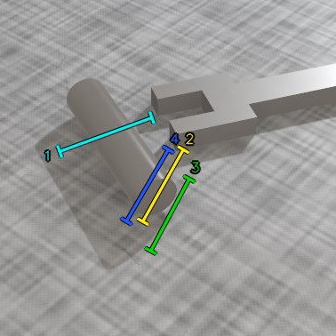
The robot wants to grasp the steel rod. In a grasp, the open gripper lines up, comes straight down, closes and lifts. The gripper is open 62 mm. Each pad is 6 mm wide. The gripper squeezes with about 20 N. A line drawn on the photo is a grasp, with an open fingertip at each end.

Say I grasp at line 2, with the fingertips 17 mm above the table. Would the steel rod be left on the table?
Yes
